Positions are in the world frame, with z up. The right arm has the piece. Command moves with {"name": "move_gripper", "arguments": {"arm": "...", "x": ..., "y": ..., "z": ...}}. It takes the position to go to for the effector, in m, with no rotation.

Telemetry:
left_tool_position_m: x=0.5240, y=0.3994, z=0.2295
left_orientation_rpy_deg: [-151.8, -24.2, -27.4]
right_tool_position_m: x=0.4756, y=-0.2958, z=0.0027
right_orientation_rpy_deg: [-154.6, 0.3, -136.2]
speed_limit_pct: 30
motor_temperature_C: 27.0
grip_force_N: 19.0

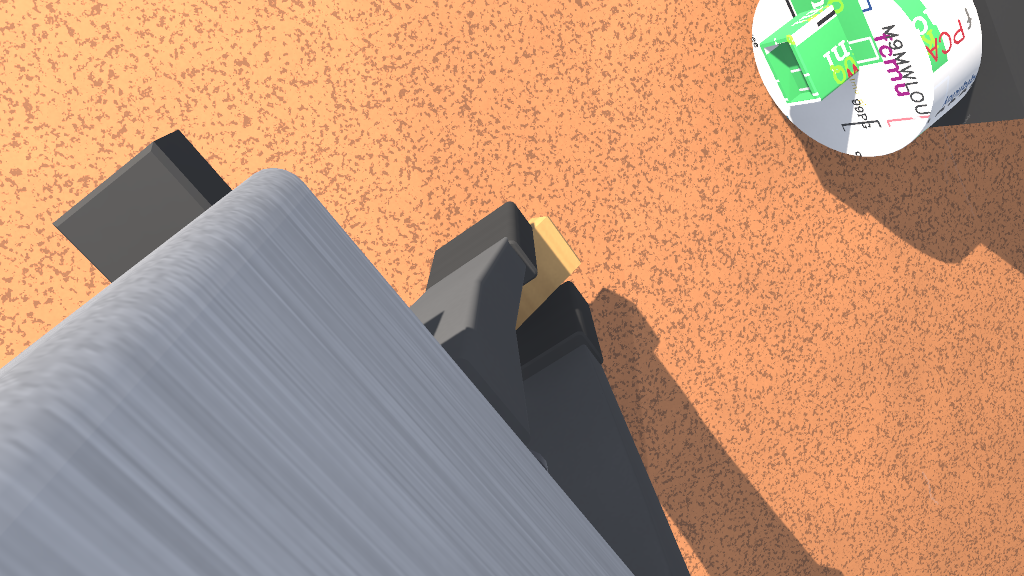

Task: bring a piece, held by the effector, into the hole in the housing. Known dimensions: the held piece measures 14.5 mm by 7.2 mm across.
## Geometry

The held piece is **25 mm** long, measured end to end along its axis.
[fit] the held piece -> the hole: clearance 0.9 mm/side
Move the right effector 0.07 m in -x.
{"name": "move_gripper", "arguments": {"arm": "right", "x": 0.4056, "y": -0.2958, "z": 0.0027}}
